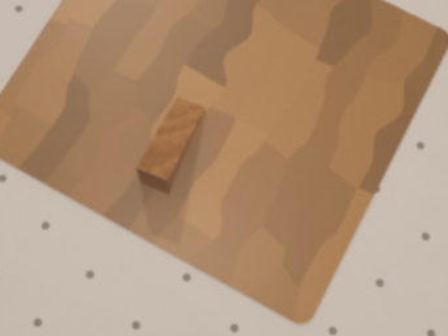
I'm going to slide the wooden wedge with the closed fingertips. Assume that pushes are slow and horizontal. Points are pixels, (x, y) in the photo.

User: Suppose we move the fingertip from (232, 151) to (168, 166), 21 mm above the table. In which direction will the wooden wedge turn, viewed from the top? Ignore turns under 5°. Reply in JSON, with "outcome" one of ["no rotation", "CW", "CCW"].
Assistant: {"outcome": "CW"}
